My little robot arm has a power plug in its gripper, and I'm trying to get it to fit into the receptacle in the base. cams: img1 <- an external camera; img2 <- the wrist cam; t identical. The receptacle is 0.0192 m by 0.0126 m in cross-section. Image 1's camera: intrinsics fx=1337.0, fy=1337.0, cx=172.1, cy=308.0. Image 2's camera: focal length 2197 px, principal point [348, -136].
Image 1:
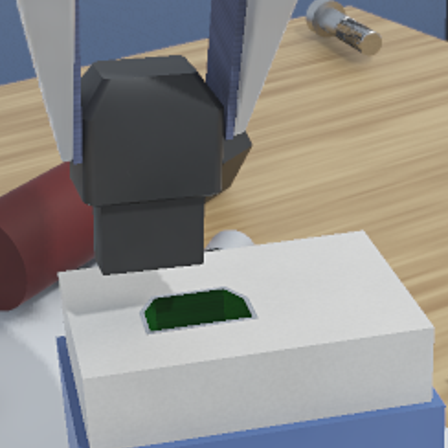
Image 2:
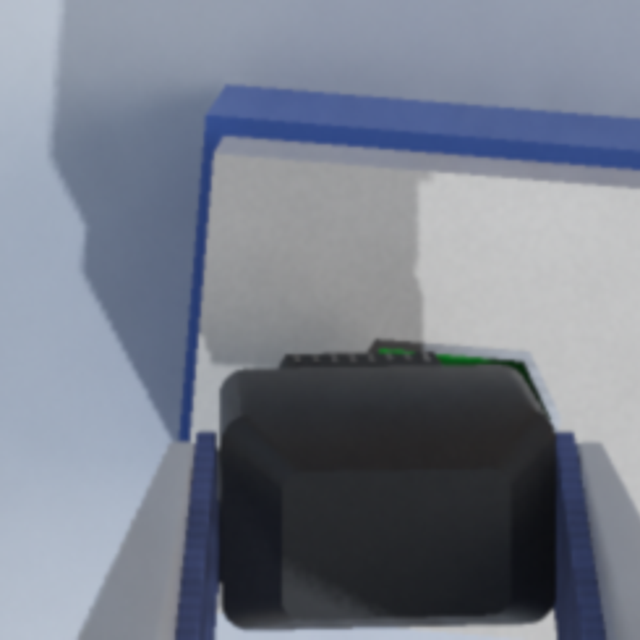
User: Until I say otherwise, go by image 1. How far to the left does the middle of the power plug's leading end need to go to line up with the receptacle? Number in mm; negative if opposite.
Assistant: -8.5

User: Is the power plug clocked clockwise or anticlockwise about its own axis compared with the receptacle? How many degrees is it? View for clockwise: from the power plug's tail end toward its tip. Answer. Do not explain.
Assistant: 5 deg anticlockwise

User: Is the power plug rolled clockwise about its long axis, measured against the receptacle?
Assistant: no

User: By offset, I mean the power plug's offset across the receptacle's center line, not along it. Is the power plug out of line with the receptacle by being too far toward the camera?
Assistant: No

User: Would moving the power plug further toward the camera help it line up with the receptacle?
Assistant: Yes

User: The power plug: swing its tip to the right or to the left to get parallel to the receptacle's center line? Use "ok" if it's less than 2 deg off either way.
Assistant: right

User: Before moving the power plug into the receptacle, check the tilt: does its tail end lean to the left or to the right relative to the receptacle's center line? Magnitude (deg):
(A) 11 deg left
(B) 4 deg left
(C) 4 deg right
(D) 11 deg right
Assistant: C
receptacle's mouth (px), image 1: [195, 308]
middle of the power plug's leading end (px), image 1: [145, 256]
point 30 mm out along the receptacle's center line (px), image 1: [185, 159]
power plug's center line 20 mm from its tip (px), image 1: [144, 154]
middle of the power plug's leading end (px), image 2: [359, 421]
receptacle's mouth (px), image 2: [446, 422]
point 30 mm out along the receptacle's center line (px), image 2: [463, 512]
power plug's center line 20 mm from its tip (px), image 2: [378, 483]
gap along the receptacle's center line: 11.2 mm
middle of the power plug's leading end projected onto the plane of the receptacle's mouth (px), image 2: [359, 393]
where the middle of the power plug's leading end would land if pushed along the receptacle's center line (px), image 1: [149, 309]
